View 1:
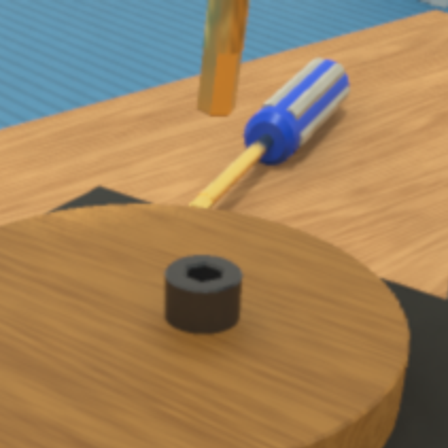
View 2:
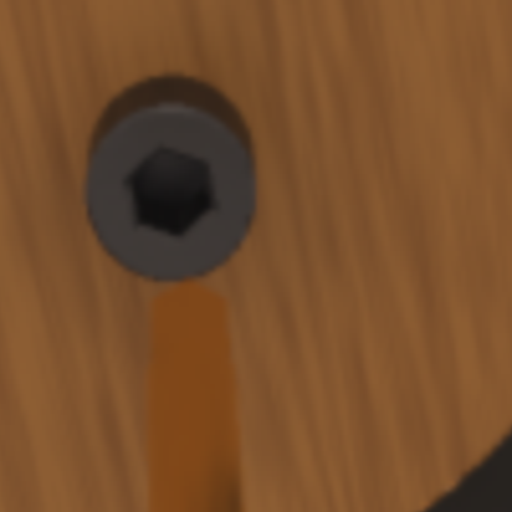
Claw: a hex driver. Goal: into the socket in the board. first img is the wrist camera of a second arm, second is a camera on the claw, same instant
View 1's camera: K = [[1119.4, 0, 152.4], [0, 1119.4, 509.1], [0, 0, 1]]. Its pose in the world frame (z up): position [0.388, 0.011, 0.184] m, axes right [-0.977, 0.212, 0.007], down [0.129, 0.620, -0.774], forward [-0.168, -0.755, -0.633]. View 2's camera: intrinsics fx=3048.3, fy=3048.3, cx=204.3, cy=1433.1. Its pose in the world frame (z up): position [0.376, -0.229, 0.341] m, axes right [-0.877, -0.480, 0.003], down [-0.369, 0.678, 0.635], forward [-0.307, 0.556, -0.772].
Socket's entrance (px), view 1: x=203, y=271
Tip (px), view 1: x=215, y=110
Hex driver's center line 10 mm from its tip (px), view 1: x=223, y=46
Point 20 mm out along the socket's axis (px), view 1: x=208, y=160
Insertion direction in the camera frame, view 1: [-0.01, 0.77, 0.63]
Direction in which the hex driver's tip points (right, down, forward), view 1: [-0.08, 0.74, 0.67]
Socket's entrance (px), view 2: x=170, y=197
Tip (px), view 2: x=188, y=318
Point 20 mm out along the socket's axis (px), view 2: x=169, y=284
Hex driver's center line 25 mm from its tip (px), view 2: x=195, y=484
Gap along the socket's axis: 27.8 mm
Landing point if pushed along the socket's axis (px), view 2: x=189, y=194
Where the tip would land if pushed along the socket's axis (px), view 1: x=209, y=268

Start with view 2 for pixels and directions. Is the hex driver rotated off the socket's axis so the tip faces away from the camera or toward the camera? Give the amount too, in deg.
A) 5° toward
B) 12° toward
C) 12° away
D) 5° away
A

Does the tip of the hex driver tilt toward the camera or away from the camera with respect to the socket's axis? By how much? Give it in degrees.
Toward, 5°

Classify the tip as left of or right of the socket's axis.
Right

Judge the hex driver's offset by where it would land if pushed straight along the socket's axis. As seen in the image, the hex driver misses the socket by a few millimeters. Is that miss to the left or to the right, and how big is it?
To the right, 1.5 mm

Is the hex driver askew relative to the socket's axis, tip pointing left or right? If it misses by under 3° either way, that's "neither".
neither

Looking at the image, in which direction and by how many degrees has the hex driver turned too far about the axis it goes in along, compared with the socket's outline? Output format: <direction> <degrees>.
clockwise 11

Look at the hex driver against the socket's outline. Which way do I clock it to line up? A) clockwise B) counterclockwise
B

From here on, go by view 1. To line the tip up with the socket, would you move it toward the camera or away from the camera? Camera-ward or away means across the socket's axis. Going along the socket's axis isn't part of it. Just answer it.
Toward
